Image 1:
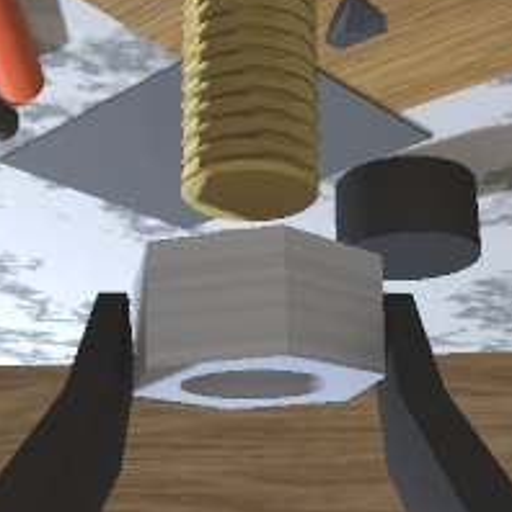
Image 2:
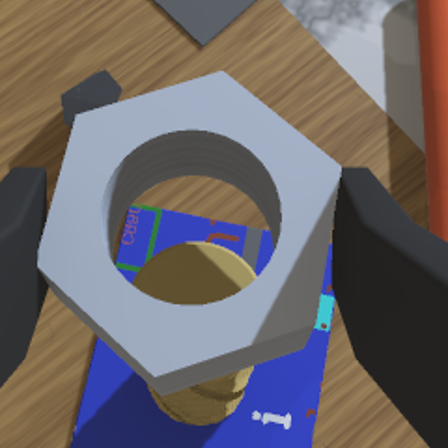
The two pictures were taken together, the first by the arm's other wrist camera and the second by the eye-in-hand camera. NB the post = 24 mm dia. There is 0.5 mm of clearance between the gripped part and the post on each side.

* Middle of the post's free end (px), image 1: (250, 197)
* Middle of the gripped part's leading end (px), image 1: (253, 268)
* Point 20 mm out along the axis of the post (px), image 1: (250, 311)
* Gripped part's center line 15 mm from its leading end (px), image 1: (254, 353)
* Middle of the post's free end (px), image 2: (196, 310)
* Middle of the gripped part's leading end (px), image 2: (193, 251)
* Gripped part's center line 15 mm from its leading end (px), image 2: (191, 225)
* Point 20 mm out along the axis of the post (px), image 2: (195, 285)
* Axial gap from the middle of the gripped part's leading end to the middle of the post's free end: 10 mm
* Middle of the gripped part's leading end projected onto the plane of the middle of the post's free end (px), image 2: (193, 266)
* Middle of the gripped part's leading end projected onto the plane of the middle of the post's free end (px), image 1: (252, 213)
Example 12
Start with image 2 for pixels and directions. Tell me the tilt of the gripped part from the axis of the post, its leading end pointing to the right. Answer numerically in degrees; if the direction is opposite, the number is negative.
1
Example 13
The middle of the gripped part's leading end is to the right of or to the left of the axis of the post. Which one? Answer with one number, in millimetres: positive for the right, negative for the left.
0
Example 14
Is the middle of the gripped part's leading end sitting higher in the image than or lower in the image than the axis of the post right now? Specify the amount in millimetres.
7 mm higher
